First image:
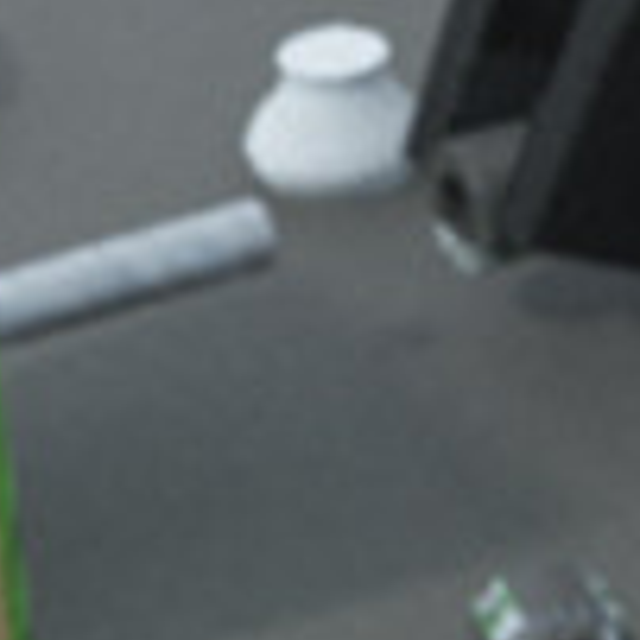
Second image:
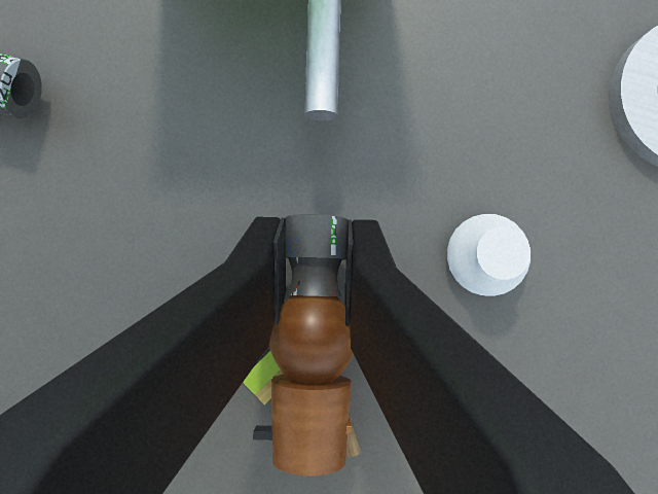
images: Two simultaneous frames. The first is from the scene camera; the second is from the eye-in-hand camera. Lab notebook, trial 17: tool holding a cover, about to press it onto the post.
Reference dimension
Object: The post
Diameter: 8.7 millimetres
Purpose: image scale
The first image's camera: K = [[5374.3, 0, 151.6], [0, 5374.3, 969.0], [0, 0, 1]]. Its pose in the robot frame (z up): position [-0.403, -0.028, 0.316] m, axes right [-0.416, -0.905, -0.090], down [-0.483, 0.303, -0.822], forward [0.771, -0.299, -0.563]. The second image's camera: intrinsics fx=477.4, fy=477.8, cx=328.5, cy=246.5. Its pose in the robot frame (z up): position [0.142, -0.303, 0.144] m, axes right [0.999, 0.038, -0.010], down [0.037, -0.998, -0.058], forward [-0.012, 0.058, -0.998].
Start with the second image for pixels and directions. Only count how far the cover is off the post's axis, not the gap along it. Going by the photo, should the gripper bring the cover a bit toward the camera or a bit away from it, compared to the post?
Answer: A bit toward the camera, 4 mm.

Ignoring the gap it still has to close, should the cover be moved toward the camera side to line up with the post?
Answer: Yes

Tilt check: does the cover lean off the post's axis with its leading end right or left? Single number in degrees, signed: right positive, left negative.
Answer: 0

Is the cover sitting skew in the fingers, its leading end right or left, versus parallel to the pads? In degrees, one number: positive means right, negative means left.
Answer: 0
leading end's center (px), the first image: (457, 209)
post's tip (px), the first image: (260, 235)
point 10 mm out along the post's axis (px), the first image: (333, 213)
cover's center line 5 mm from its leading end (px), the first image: (493, 198)
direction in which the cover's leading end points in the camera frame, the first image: [-0.90, 0.31, -0.31]
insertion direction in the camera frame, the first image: [-0.90, 0.31, -0.31]
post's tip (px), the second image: (321, 115)
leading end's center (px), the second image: (316, 217)
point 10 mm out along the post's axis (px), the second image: (319, 153)
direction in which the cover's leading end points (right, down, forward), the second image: [0.03, -1.00, 0.06]
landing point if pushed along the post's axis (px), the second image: (319, 120)
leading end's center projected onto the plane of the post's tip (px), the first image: (264, 266)

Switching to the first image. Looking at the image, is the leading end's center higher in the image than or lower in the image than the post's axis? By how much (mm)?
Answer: 4 mm lower

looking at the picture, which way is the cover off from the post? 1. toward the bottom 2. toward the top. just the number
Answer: 1
